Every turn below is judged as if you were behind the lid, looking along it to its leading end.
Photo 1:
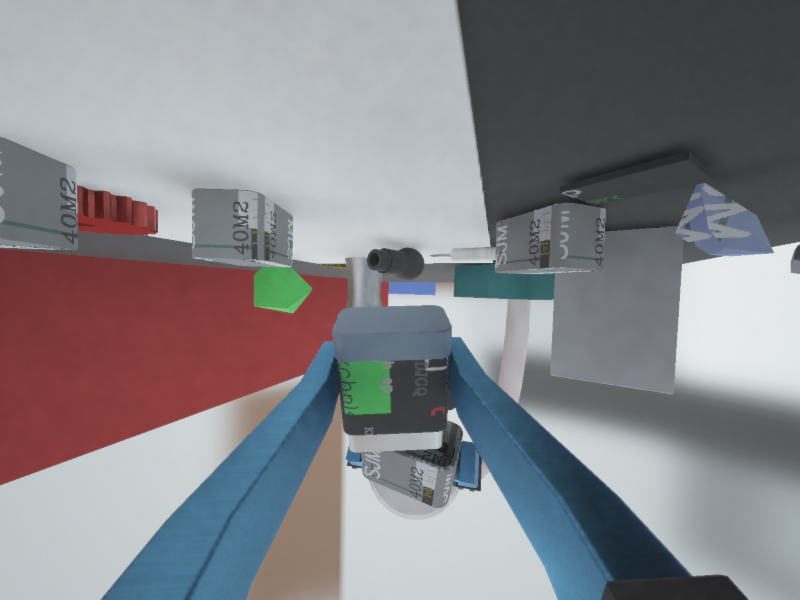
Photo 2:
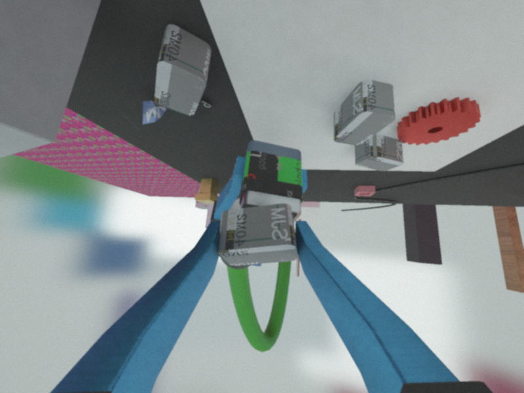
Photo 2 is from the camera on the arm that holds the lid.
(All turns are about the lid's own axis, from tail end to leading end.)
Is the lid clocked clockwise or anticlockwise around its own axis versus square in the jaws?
anticlockwise
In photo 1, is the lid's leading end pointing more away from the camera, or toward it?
toward
